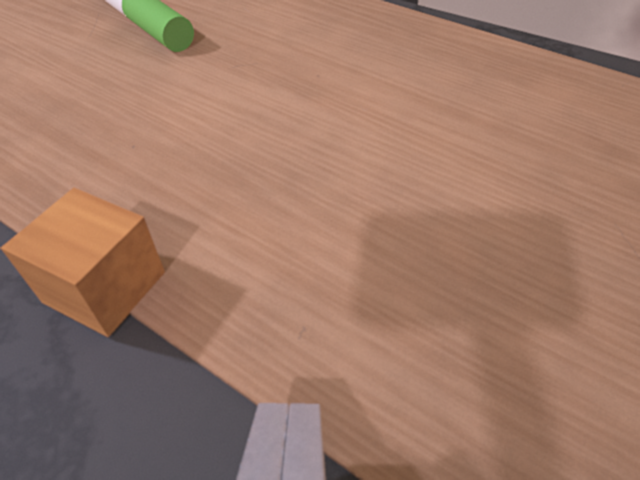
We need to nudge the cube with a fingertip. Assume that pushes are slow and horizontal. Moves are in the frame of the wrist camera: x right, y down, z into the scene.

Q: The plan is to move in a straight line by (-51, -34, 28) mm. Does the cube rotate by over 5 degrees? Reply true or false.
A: false
